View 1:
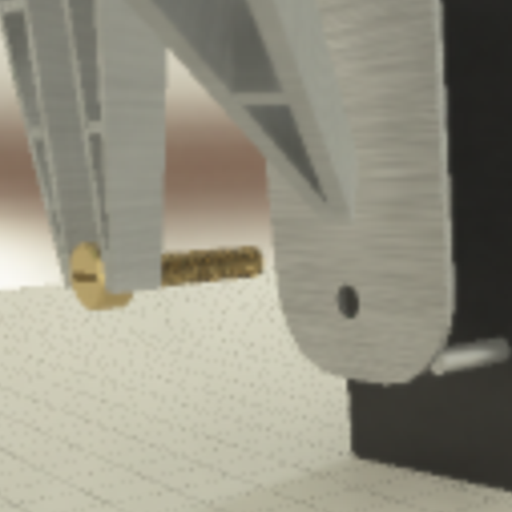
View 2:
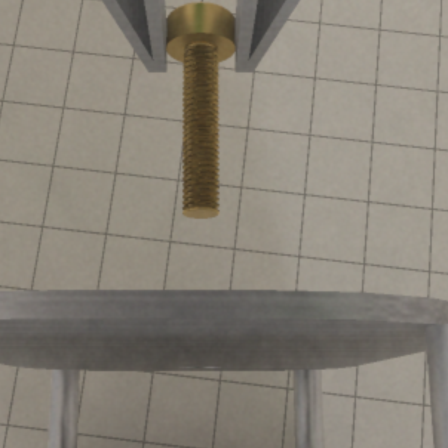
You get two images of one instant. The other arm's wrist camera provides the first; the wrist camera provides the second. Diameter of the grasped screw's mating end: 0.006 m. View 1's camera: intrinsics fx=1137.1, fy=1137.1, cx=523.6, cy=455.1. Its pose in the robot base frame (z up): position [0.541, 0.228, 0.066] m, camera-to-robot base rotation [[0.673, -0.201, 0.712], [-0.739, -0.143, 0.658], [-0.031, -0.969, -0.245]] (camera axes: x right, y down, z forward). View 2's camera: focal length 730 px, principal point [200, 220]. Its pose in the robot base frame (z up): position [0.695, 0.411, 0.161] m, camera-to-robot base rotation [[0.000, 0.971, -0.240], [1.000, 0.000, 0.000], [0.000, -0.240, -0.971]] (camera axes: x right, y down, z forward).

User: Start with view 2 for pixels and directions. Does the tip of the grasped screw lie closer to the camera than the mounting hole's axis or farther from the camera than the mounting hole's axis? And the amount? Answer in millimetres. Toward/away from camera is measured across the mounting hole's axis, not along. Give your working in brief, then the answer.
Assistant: View 2: leading end at [200, 214], mounting hole at [200, 356]
View 1: leading end at [255, 261], mounting hole at [348, 301]
Let g be the gap along the axis, d the offset away from view 2's camera, and s the offset to the right in view 2
s ≈ 0.1 mm
In view 2 it looks 21.7 mm out along the axis: 1.0 g - 0.06 d = 21.7
In view 1 it looks -9.7 mm across the axis (down is positive): 0.99 d - 0.14 s = -9.7
Solving: g = 21.1 mm, d = -9.8 mm
Answer: closer, 9.8 mm
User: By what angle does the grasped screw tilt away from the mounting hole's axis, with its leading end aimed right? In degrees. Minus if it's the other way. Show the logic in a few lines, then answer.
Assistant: Leading end at [200, 214]
30 mm back along its center line: [200, 39]
If it were straight, that would be at [200, 39]
The difference has a component of 0.0 px left
At about 6.04 px/mm, that's 0.0 / 6.04 = 0.0 mm
Its back end leans asin(0.0 / 30) = 0° that way
Answer: 0
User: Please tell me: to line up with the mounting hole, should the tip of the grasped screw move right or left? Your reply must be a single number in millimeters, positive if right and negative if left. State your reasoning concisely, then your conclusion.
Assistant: Leading end at [200, 214], mounting hole at [200, 356]
Gap along the axis ≈ 21.2 mm
Pushed straight in, it lands at [200, 352]
Its miss has a component of 0.6 px right
Scale that way ≈ 6.44 px/mm
Offset = 0.6 / 6.44 = 0.1 mm
Answer: -0.1
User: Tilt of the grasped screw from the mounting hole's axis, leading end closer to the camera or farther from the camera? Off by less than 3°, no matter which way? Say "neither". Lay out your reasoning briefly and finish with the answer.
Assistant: Leading end at [200, 214]
30 mm back along its center line: [200, 39]
If it were straight, that would be at [200, 39]
The difference has a component of 0.0 px farther from the camera
At about 2.9 px/mm, that's 0.0 / 2.9 = 0.0 mm
Its back end leans asin(0.0 / 30) = 0° that way
Answer: neither
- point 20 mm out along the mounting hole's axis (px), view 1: [266, 312]
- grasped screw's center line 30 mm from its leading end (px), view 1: [106, 275]
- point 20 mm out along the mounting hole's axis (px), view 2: [200, 235]
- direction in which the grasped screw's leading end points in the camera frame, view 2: [0.00, 0.97, -0.24]
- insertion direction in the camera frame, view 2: [0.00, 0.97, -0.24]
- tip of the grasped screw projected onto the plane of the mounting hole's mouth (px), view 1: [344, 253]
